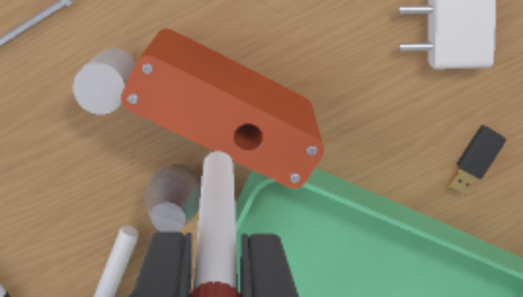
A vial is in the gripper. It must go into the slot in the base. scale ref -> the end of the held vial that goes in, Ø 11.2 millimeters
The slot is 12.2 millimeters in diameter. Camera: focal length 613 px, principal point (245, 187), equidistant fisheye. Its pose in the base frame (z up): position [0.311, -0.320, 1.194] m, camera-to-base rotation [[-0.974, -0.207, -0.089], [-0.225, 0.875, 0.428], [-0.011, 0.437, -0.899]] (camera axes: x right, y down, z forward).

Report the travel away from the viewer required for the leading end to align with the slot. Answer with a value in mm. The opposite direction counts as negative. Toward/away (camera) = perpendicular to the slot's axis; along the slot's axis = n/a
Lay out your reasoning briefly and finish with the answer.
Leading end at (218, 164), slot at (248, 137)
Gap along the axis ≈ 31.6 mm
Pushed straight in, it lands at (222, 134)
Its miss has a component of 1.4 px toward the viewer
Scale that way ≈ 2.2 px/mm
Offset = 1.4 / 2.2 = 0.6 mm
So: 0.6
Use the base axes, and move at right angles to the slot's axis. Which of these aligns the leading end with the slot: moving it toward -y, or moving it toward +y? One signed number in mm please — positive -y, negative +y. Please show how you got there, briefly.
Move to the right ≈ 11.2 mm, along [-0.99, -0.15, 0.00]
Move away from the viewer ≈ 0.6 mm, along [-0.15, 0.99, 0.00]
y: 11.2 × -0.15 + 0.6 × 0.99 = -1.1 mm
So: 1.1
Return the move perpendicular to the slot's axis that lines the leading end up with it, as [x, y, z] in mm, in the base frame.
[-11.1, -1.1, 0.0]
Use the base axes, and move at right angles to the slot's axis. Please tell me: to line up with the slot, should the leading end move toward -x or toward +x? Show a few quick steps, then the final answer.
Move to the right ≈ 11.2 mm, along [-0.99, -0.15, 0.00]
Move away from the viewer ≈ 0.6 mm, along [-0.15, 0.99, 0.00]
x: 11.2 × -0.99 + 0.6 × -0.15 = -11.2 mm
So: -x
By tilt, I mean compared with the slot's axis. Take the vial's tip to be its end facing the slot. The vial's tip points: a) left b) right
a
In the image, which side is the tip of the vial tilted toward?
Left
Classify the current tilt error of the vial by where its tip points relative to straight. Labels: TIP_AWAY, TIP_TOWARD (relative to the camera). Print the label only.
TIP_AWAY
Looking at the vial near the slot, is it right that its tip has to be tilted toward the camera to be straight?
Yes
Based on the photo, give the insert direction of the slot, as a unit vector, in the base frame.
[0.00, 0.00, -1.00]
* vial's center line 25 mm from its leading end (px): (217, 190)
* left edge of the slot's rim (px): (234, 136)
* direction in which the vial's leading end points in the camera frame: [-0.03, -0.39, 0.92]
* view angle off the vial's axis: 21°
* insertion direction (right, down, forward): [0.01, -0.44, 0.90]
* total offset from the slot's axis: 11.2 mm
